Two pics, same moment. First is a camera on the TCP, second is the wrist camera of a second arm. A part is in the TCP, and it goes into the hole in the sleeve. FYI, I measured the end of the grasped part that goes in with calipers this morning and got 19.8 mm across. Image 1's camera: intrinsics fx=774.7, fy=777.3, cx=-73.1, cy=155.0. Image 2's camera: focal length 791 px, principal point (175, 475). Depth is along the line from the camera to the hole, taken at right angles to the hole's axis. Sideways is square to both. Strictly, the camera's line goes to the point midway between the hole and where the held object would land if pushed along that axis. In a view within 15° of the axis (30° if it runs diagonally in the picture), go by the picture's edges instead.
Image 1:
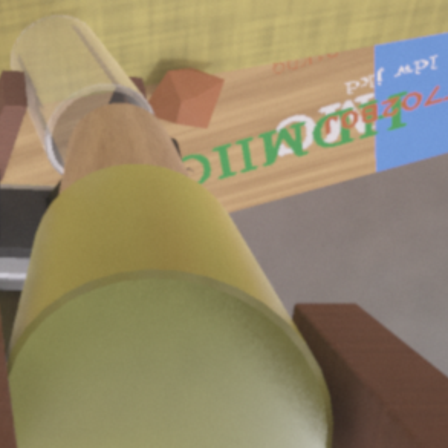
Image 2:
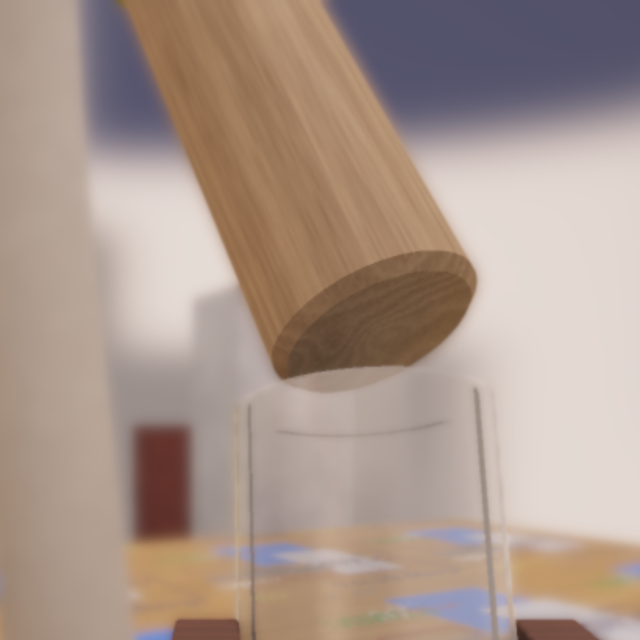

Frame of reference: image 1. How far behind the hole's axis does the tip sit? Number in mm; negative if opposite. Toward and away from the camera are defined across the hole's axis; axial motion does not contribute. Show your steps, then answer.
Image 1: tip at (118, 152), hole at (100, 136)
Image 2: tip at (378, 337), hole at (359, 406)
Let g be the gap along the axis, d the offset away from image 1's camera, and s the offset to the right in image 1
s ≈ 1.4 mm
In image 1 it looks 4.4 mm out along the axis: 0.5 g + 0.86 d - 0.01 s = 4.4
In image 2 it looks 6.2 mm out along the axis: 0.96 g + 0.17 d - 0.21 s = 6.2
Solving: g = 6.5 mm, d = 1.3 mm
Final answer: 1.3

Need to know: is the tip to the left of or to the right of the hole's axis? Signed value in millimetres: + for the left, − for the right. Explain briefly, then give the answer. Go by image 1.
Tip at (118, 152), hole at (100, 136)
Gap along the axis ≈ 6.5 mm
Pushed straight in, it lands at (109, 138)
Its miss has a component of 7.1 px to the right
Scale that way ≈ 5.04 px/mm
Offset = 7.1 / 5.04 = 1.4 mm
Final answer: -1.4

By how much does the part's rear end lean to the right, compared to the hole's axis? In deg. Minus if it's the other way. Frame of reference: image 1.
-5

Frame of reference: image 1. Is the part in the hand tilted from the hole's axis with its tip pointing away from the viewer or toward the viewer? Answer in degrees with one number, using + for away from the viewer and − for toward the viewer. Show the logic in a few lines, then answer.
If it were straight, the part would be seen about 32° from end-on
It's seen about 12° from end-on
Its rear end leans 32 - 12 = 20° toward the viewer, so its tip points away from the viewer
Final answer: 20
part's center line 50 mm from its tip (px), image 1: (129, 227)
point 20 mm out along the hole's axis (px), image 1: (129, 185)
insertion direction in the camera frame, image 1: [-0.06, -0.46, 0.89]
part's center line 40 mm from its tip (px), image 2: (241, 55)
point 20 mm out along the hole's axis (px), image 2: (350, 204)
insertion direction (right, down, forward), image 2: [0.00, 0.98, -0.20]
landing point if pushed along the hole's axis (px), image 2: (382, 406)
